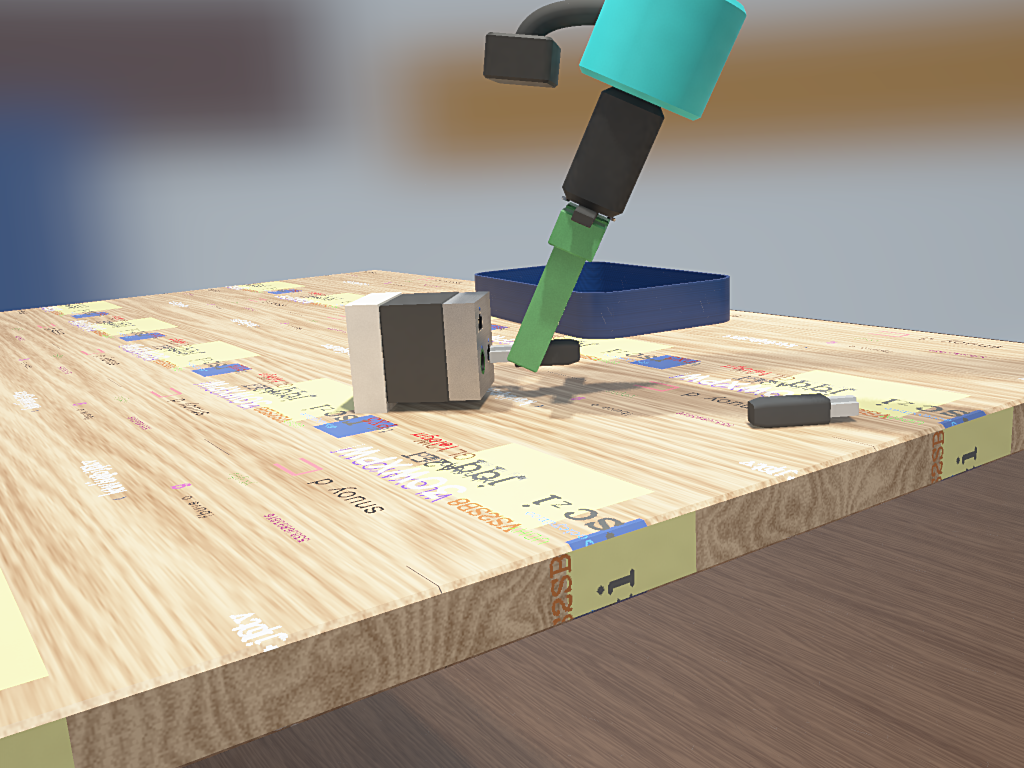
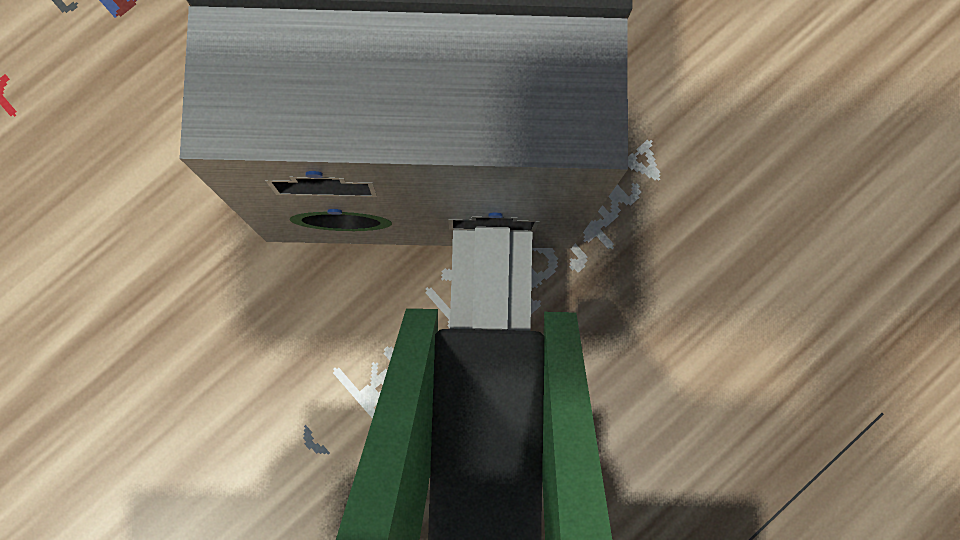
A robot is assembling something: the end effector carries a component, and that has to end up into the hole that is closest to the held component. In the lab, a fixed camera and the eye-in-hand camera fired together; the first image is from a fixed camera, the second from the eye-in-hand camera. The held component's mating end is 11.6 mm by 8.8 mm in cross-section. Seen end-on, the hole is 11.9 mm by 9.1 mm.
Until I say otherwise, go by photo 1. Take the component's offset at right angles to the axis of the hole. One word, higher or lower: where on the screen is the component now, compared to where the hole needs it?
lower
